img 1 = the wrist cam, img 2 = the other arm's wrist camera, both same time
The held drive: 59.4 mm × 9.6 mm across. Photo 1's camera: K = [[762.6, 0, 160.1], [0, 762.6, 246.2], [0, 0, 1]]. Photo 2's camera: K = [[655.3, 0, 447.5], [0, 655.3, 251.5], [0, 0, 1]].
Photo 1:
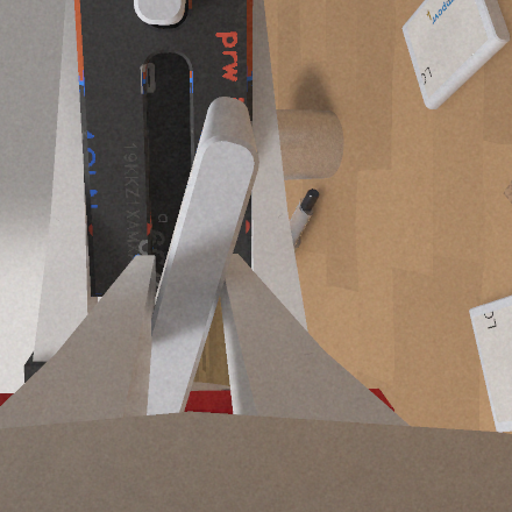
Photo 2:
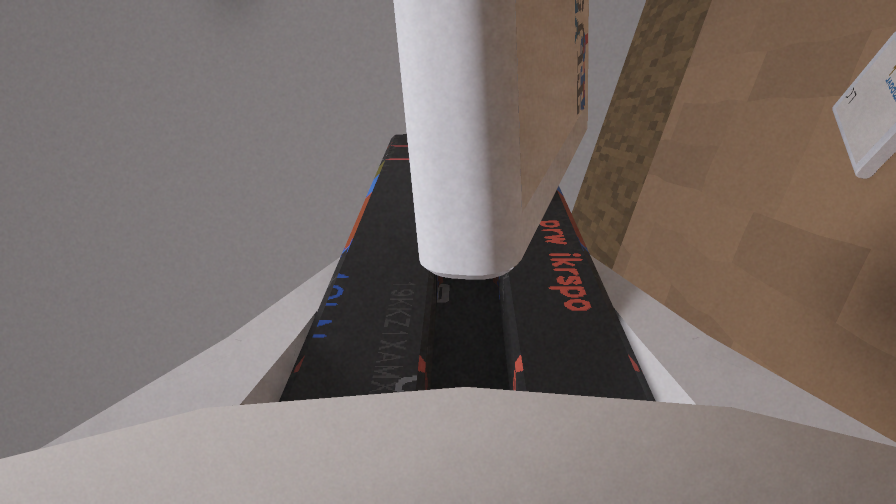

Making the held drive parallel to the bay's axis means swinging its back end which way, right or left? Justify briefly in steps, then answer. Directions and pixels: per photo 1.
Leading end at (198, 216)
50 mm back along its center line: (188, 282)
If it were straight, that would be at (204, 281)
The difference has a component of 15.7 px left
At about 5.48 px/mm, that's 15.7 / 5.48 = 2.9 mm
Its back end leans asin(2.9 / 50) = 3° that way, so its leading end points right
Final answer: right
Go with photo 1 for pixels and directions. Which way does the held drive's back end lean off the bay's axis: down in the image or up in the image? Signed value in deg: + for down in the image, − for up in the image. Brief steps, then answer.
Leading end at (198, 216)
50 mm back along its center line: (188, 282)
If it were straight, that would be at (204, 281)
The difference has a component of 0.8 px down in the image
At about 5.18 px/mm, that's 0.8 / 5.18 = 0.2 mm
Its back end leans asin(0.2 / 50) = 0° that way
Final answer: 0
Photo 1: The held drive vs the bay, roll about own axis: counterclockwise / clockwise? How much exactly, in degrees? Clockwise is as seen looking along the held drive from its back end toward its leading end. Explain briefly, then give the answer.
Across its leading end, its midline runs from (182, 211) to (214, 220)
Matched to the bay, that would run from (182, 216) to (215, 215)
So it's rolled about 16° clockwise
Final answer: 16 degrees clockwise
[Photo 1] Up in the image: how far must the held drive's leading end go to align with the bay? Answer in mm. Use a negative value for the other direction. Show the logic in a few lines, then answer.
Leading end at (198, 216), bay at (169, 169)
Gap along the axis ≈ 21.5 mm
Pushed straight in, it lands at (197, 197)
Its miss has a component of 27.1 px down in the image
Scale that way ≈ 3.62 px/mm
Offset = 27.1 / 3.62 = 7.5 mm
Final answer: 7.5
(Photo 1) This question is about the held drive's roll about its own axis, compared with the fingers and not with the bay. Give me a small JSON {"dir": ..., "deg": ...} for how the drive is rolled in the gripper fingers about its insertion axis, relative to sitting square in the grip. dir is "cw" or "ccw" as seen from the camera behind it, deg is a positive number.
{"dir": "cw", "deg": 16}
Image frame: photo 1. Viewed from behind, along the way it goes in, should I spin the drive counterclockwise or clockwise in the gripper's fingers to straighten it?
counterclockwise
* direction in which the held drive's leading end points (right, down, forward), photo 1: [0.08, -0.28, 0.96]
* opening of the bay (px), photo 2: (469, 303)
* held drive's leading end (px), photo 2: (525, 181)
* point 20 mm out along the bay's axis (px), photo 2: (468, 176)
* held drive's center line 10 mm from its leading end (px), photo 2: (523, 103)
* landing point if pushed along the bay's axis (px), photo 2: (521, 328)
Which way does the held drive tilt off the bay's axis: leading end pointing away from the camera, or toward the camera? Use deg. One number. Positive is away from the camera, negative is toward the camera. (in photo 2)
0
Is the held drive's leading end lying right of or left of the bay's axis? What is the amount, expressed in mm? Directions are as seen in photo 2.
7.6 mm right
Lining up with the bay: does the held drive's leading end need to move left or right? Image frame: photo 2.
left
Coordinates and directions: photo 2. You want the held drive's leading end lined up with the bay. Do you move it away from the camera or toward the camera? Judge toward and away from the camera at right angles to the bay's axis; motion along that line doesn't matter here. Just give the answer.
away
